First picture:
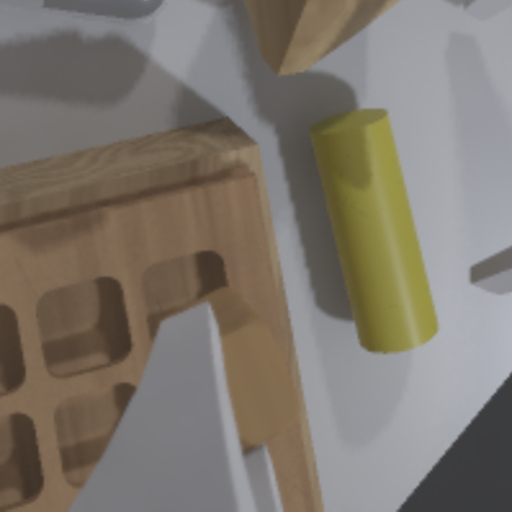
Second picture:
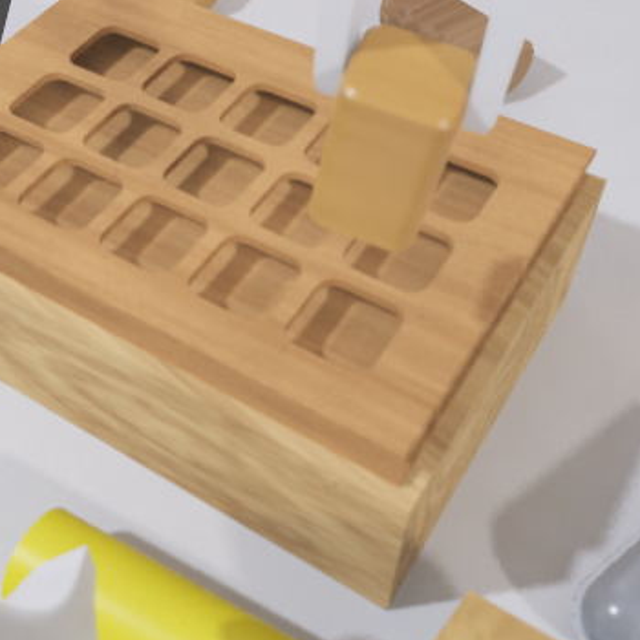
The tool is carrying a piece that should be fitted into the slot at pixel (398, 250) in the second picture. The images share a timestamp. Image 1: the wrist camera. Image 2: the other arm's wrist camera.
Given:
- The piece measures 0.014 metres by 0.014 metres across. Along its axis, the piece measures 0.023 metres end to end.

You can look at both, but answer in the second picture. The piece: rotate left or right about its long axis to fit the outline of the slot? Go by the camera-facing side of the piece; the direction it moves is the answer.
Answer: left

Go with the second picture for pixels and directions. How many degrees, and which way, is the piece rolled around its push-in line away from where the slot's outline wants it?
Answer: 12° counterclockwise.

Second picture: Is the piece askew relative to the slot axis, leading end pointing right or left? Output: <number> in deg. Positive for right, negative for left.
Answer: -8

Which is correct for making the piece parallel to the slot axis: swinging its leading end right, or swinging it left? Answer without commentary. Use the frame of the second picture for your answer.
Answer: right

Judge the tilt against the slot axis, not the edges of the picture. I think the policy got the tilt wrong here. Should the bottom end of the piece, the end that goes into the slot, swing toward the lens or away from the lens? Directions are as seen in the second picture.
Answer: toward

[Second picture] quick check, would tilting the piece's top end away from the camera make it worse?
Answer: no

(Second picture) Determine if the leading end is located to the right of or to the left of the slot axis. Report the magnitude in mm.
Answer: 5.0 mm left

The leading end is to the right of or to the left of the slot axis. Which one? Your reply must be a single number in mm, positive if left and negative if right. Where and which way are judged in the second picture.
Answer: 5.0

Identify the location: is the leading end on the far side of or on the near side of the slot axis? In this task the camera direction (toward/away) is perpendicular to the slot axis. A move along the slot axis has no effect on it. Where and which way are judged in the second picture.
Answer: near side

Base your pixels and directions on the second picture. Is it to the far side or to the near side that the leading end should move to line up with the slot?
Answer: far side
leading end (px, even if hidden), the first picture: x=210, y=348
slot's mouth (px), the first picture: x=84, y=327
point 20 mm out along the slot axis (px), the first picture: x=88, y=376
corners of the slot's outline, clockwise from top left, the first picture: x=32, y=294, x=120, y=272, x=134, y=359, x=47, y=383
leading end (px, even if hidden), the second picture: x=369, y=203
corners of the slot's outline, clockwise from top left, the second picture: x=379, y=205, x=461, y=239, x=420, y=299, x=335, y=261
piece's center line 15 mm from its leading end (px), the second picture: x=396, y=121
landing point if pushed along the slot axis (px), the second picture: x=355, y=330
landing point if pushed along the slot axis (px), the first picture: x=186, y=288
